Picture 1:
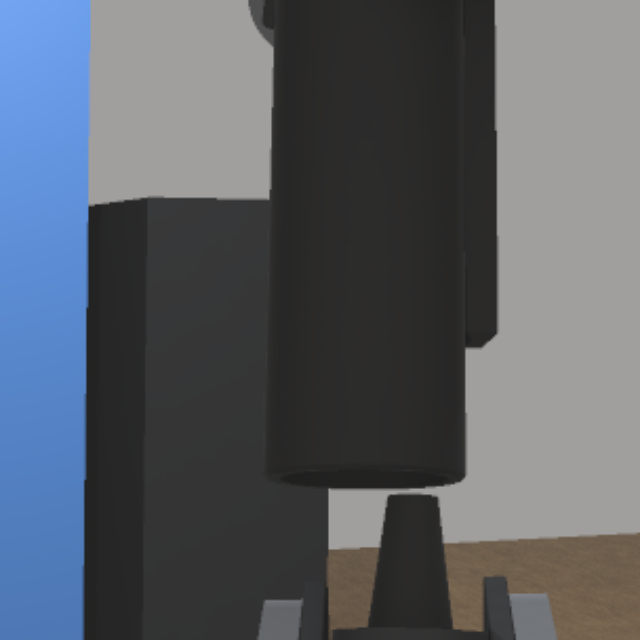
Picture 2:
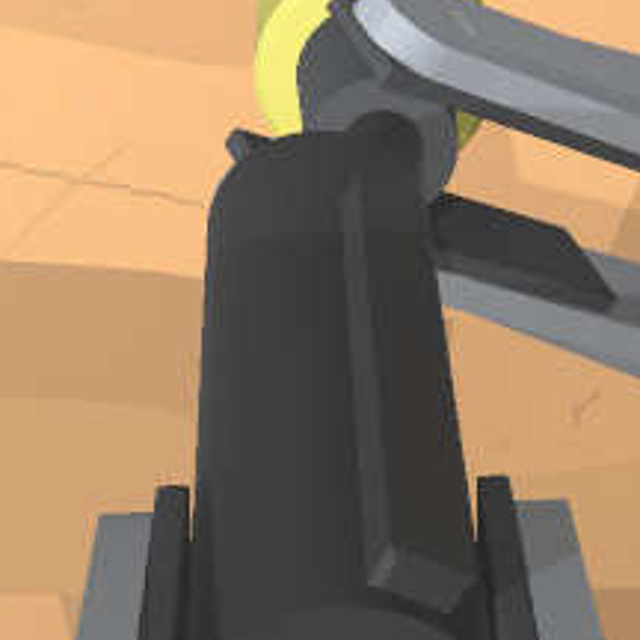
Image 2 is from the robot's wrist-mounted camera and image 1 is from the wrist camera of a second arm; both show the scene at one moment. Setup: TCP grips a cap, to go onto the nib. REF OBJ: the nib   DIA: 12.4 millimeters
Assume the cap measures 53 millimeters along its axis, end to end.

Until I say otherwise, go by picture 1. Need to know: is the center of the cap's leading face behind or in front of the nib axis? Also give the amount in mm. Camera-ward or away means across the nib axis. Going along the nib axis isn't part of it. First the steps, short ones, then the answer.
Picture 1: leading end at x=364, y=479, nib at x=412, y=497
Picture 2: leading end at x=318, y=230, nib at x=386, y=204
Let g be the gap along the axis, d the offset away from picture 1's camera, and s the offset to the right in picture 1
s ≈ -3.6 mm
In picture 1 it looks 1.2 mm out along the axis: 0.99 g - 0.12 d = 1.2
In picture 2 it looks -4.8 mm across the axis (right is positive): -0.77 d + 0.63 s = -4.8
Solving: g = 1.6 mm, d = 3.3 mm
Answer: Behind, 3.3 mm

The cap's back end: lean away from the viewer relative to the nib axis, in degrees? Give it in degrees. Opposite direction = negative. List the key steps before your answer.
Leading end at x=364, y=479
30 mm back along its center line: x=368, y=100
If it were straight, that would be at x=374, y=103
The difference has a component of 3.2 px toward the viewer
At about 4.4 px/mm, that's 3.2 / 4.4 = 0.7 mm
Its back end leans asin(0.7 / 30) = 1° that way, so its leading end points away from the viewer
Answer: -1

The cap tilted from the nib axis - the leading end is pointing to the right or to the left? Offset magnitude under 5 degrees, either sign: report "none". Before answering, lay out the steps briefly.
Leading end at x=364, y=479
30 mm back along its center line: x=368, y=100
If it were straight, that would be at x=374, y=103
The difference has a component of 6.2 px to the left
At about 12.54 px/mm, that's 6.2 / 12.54 = 0.5 mm
Its back end leans asin(0.5 / 30) = 1° that way, so its leading end points to the right
Answer: none
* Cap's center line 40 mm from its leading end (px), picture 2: x=334, y=576
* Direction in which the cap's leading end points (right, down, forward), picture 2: [-0.02, -0.36, 0.93]
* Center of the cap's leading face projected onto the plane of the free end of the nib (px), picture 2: x=318, y=220
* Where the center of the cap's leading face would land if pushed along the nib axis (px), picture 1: x=363, y=501
